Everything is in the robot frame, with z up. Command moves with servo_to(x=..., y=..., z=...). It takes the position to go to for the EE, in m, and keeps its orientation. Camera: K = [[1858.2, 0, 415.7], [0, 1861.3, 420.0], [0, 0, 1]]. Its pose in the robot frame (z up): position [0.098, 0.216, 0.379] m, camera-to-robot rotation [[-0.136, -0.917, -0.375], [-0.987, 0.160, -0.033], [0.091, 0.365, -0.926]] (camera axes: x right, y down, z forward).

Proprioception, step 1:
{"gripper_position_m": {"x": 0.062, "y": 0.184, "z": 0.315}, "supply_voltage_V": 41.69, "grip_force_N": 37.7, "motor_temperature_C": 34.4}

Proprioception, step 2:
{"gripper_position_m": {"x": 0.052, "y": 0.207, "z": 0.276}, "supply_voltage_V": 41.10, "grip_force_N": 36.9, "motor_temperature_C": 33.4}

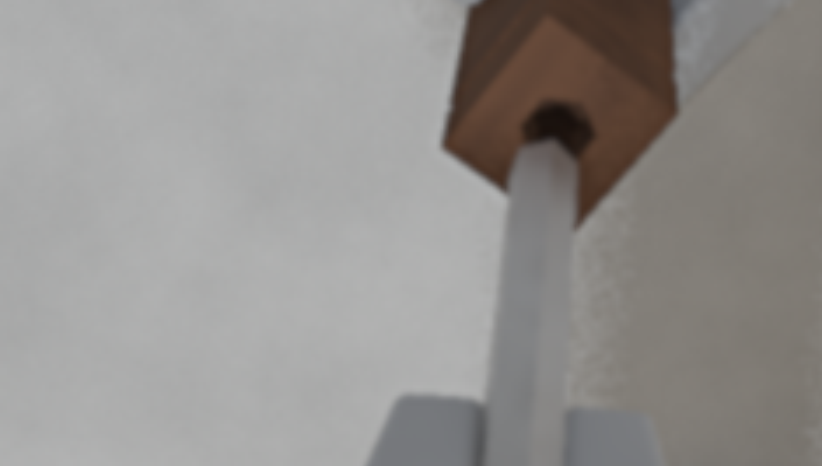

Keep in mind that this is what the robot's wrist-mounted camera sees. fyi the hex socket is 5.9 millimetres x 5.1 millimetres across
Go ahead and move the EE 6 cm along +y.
servo_to(x=0.052, y=0.267, z=0.276)
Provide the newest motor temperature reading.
33.4 C
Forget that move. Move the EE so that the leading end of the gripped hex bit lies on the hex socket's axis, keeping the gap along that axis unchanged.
servo_to(x=0.053, y=0.206, z=0.276)
